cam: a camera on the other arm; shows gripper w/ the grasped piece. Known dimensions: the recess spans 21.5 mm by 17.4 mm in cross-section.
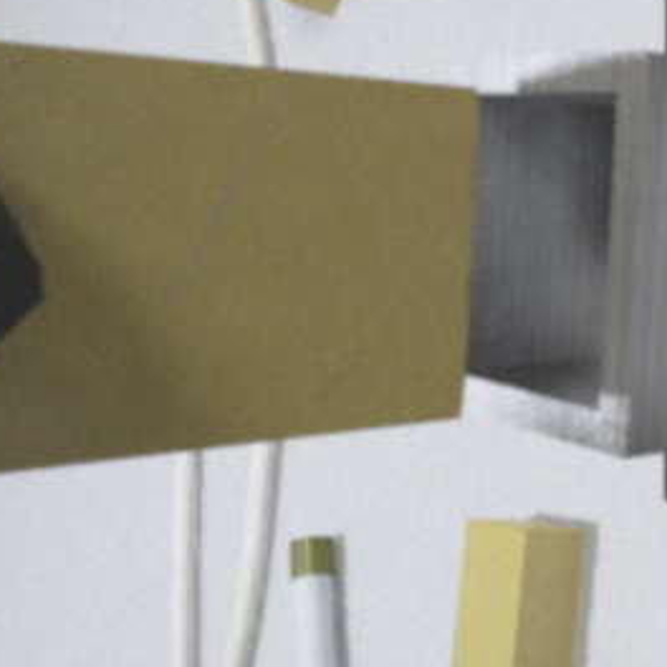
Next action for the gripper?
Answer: It's lined up and straight, so guide it straight in.
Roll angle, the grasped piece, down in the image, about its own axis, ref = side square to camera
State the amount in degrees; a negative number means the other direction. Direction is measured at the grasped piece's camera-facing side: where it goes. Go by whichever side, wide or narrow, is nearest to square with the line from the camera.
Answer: 5
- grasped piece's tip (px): (405,243)
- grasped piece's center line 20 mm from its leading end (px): (101,244)
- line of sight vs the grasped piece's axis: 56 deg
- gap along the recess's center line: 10.3 mm
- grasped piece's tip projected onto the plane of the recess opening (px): (527,242)
